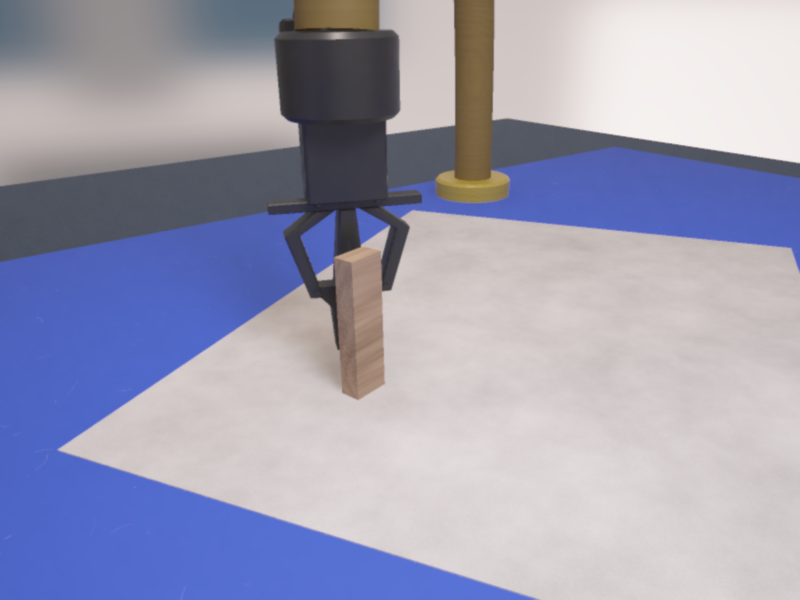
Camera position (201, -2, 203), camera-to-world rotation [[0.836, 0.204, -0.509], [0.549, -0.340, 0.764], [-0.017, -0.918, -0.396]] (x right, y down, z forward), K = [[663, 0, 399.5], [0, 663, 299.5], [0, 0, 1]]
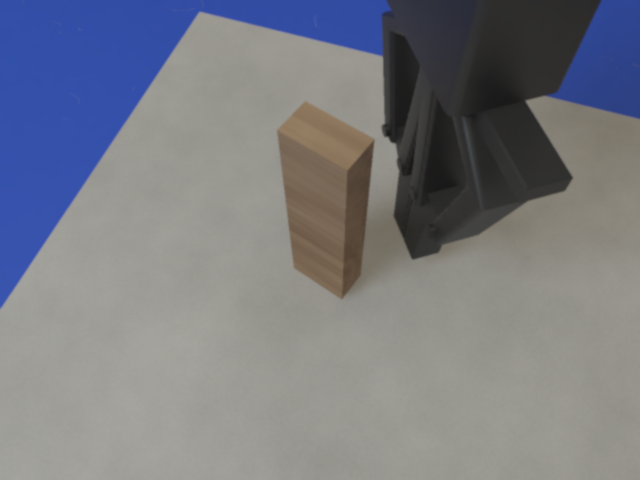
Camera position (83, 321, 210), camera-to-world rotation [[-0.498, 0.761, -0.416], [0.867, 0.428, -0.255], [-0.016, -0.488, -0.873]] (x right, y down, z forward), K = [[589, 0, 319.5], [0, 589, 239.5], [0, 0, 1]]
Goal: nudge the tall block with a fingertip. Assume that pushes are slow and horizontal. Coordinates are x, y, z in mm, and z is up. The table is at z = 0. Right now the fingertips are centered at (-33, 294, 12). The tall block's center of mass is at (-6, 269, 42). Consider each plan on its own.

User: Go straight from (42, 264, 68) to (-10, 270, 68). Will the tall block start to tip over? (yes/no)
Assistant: yes

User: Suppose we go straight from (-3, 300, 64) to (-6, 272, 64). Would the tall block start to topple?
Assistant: Yes.

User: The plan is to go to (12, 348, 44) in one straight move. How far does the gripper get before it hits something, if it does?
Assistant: All the way

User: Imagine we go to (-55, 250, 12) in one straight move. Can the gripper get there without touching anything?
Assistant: Yes

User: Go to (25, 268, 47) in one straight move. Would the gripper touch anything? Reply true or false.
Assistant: true

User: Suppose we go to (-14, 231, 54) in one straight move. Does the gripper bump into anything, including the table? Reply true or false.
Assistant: true
